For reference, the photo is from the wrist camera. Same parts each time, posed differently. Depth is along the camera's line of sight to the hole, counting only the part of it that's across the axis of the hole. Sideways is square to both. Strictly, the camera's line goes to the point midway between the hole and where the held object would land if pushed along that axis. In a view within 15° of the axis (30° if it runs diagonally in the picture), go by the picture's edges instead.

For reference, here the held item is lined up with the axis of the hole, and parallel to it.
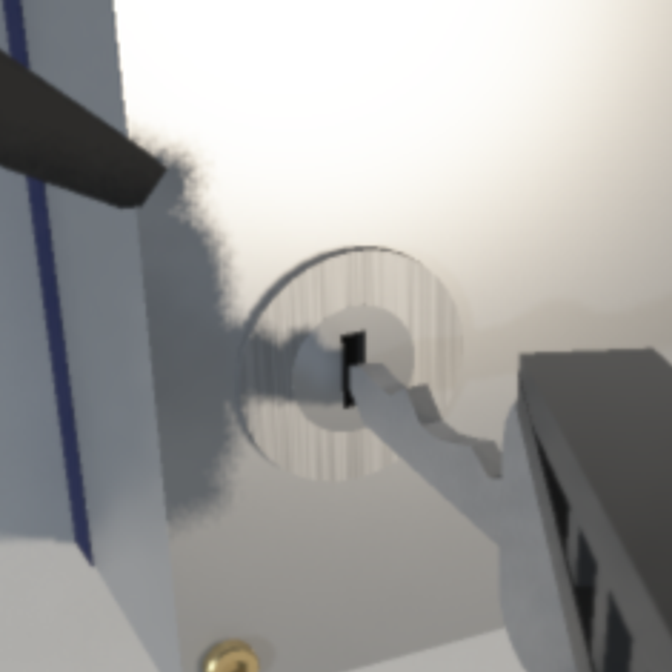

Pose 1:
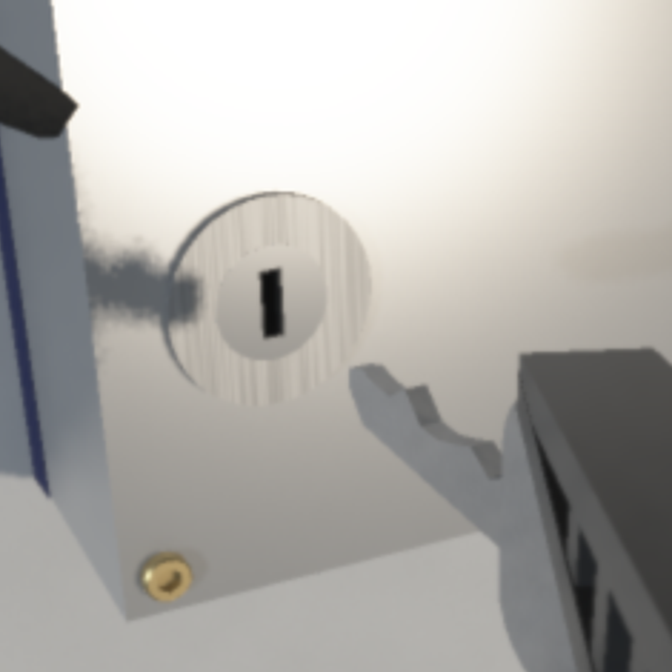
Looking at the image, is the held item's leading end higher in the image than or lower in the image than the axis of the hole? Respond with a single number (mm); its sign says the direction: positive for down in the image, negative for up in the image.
-0.2

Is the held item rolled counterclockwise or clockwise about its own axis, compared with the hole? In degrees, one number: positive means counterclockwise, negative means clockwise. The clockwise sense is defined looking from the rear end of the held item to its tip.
0

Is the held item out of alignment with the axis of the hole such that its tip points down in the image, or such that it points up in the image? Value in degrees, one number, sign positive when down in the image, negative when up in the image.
0
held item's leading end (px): (359, 376)

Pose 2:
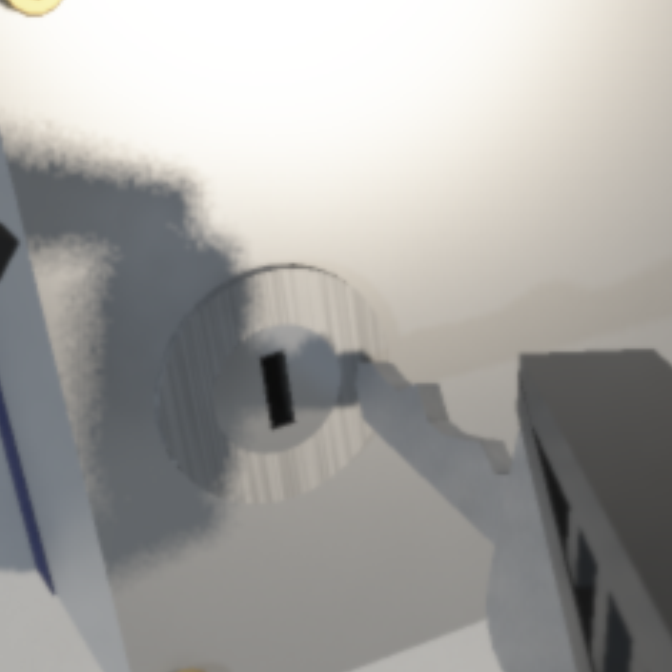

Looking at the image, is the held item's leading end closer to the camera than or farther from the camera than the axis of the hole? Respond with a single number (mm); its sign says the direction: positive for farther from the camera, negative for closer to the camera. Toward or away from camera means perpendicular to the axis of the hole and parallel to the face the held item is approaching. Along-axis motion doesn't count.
6.5

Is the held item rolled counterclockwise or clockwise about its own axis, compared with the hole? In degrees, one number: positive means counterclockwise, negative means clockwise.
-16

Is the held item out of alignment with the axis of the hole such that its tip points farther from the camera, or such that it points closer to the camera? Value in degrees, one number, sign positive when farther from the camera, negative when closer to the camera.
1
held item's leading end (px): (366, 372)

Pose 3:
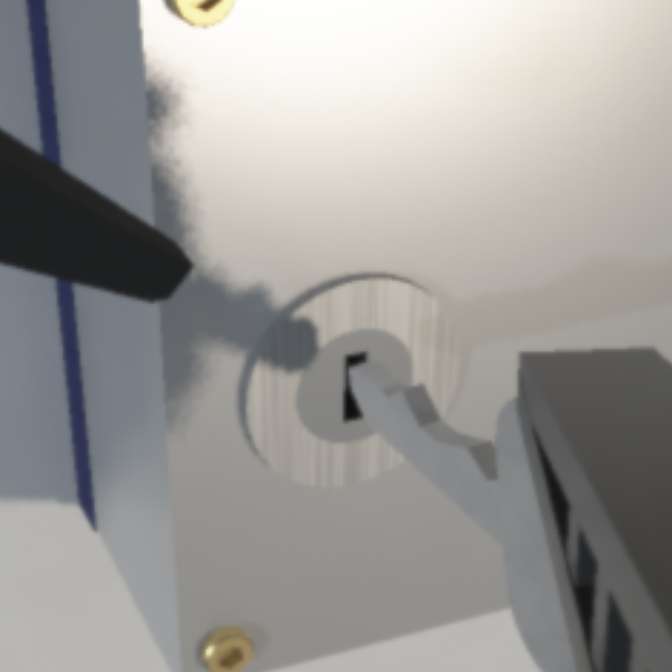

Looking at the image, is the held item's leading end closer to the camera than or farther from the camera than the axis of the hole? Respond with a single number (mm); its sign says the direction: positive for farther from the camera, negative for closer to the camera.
-6.1

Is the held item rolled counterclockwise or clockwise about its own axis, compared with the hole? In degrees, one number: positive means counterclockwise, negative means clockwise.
6

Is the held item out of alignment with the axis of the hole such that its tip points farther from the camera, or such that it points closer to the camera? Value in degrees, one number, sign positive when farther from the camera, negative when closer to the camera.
4
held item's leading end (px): (360, 375)

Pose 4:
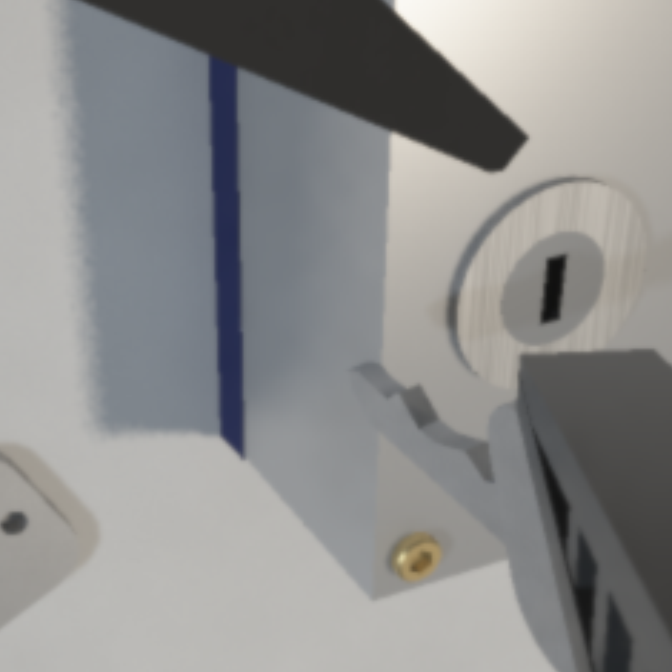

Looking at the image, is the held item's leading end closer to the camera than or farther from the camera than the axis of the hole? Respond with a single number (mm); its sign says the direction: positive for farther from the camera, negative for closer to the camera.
-22.0

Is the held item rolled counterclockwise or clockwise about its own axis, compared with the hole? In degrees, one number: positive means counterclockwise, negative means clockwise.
11

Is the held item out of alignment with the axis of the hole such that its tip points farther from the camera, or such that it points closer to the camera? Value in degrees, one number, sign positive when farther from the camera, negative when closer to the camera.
7
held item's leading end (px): (360, 375)

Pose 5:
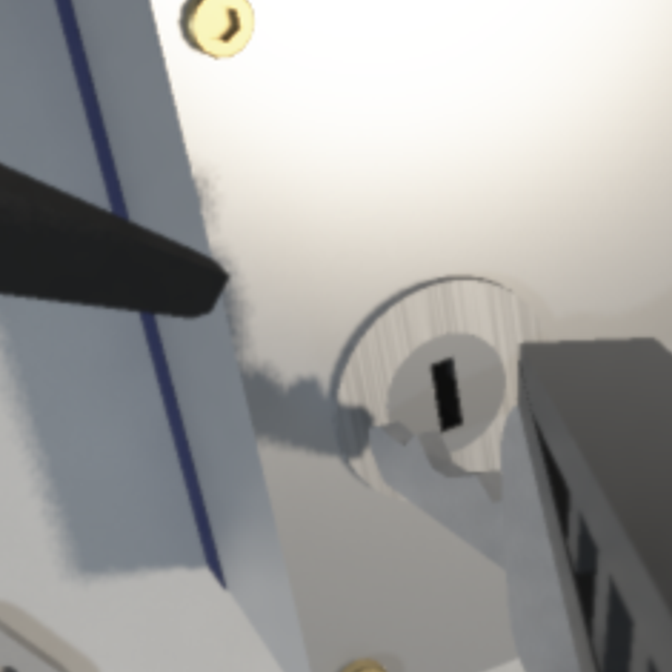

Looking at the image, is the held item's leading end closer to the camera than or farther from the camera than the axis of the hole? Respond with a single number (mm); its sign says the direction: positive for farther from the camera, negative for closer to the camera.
-4.2

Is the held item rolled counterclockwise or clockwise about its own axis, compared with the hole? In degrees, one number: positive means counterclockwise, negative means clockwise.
-9

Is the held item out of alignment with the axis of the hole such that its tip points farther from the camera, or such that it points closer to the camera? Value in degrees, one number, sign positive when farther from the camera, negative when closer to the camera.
6
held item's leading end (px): (379, 436)

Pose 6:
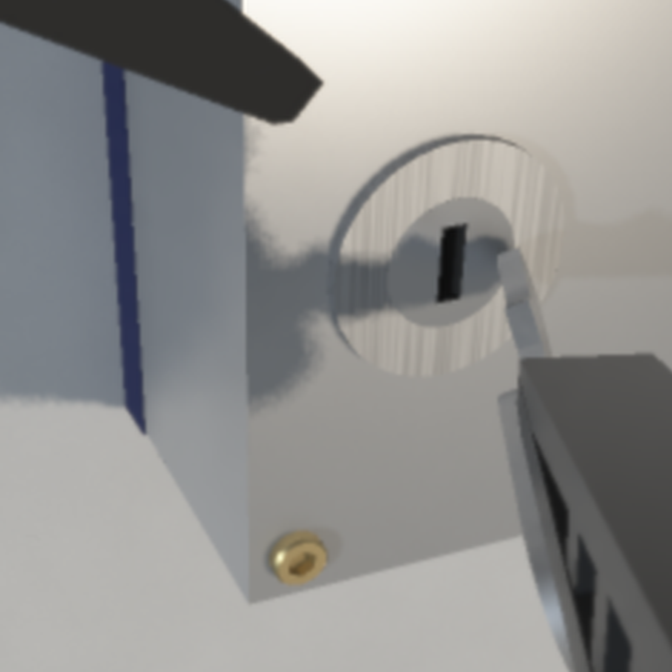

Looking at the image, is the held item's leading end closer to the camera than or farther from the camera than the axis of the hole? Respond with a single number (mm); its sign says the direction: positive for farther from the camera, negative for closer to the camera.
4.3

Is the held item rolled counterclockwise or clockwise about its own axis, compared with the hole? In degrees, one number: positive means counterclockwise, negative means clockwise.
26

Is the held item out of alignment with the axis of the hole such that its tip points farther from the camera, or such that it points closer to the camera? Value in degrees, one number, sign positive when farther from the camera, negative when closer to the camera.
11
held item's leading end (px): (511, 260)

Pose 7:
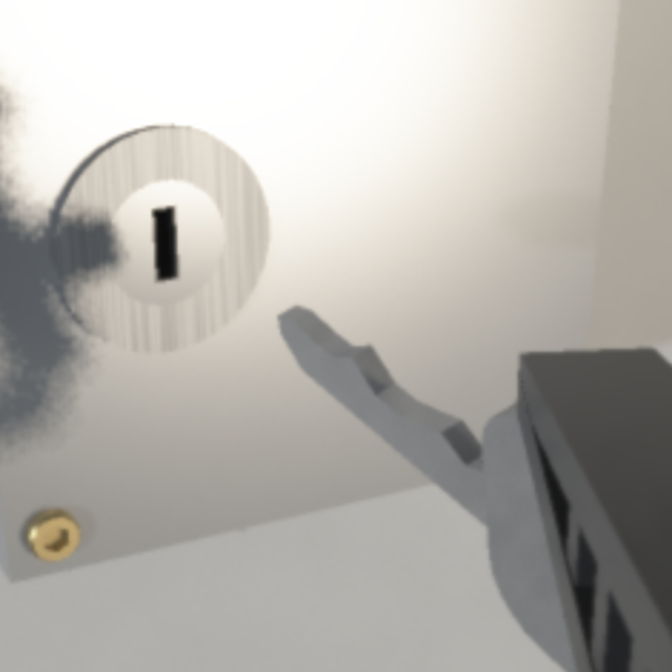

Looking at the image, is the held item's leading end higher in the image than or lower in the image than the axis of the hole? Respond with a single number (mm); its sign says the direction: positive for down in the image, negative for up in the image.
0.7

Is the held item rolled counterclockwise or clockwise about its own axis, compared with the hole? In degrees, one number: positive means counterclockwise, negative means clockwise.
16

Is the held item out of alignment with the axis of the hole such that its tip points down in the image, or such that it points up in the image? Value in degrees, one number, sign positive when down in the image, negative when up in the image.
-10
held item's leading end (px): (288, 319)
